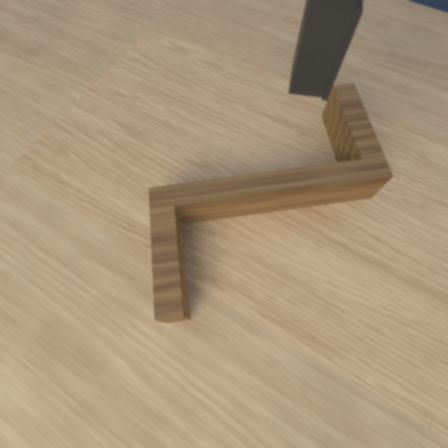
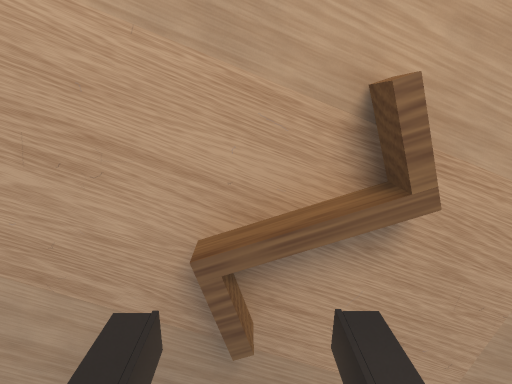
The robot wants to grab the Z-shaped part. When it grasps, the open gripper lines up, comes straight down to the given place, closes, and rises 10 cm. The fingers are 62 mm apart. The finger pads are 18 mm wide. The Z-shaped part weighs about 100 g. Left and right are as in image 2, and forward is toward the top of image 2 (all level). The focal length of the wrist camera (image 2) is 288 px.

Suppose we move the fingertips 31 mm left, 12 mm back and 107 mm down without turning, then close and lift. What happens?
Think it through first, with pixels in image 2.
Open fingertips: (162, 234) and (248, 233)
Their height above the table: 13 mm
Way in: a finger hits the Z-shaped part at (251, 249).
Answer: A finger hits the Z-shaped part on the way in.

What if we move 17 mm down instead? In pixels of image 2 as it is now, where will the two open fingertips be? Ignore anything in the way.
(172, 300) and (321, 299)
